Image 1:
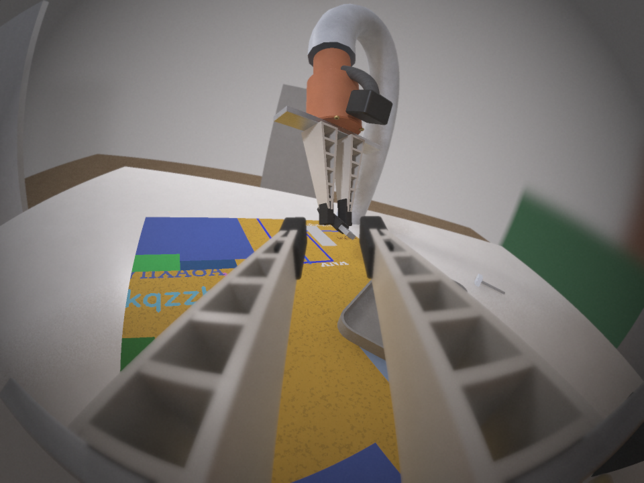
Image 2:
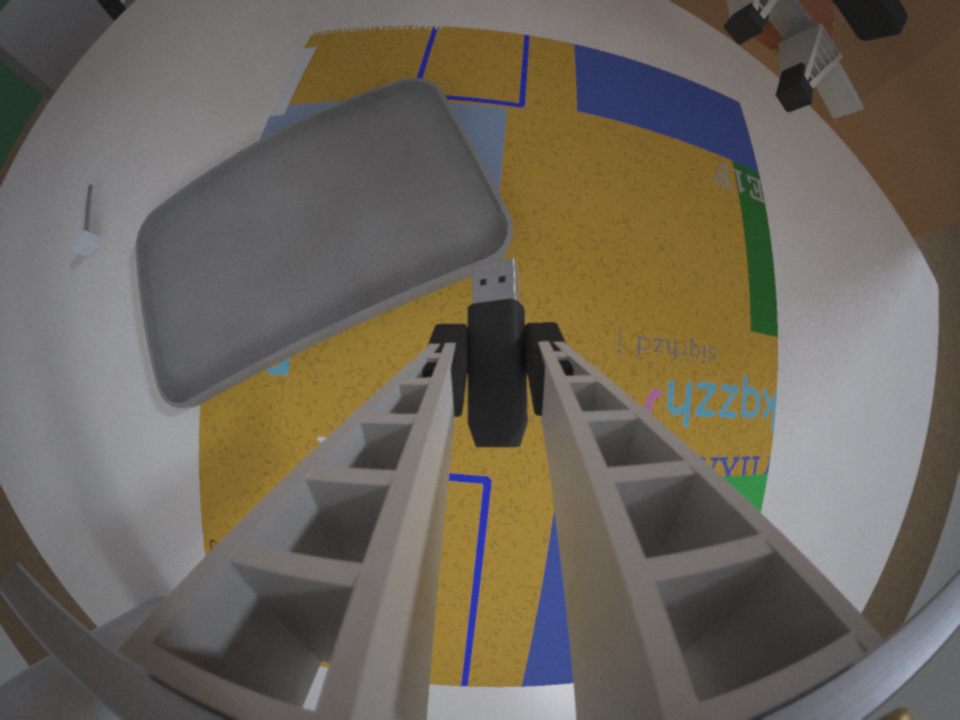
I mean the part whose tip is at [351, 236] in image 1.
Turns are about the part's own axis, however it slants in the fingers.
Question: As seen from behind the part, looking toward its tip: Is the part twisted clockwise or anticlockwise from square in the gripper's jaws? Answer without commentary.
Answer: anticlockwise
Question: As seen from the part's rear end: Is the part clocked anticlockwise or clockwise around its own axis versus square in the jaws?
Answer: anticlockwise
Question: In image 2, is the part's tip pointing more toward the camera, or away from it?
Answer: away
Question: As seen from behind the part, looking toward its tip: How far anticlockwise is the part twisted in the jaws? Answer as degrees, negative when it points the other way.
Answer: 20
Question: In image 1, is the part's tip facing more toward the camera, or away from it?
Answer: toward
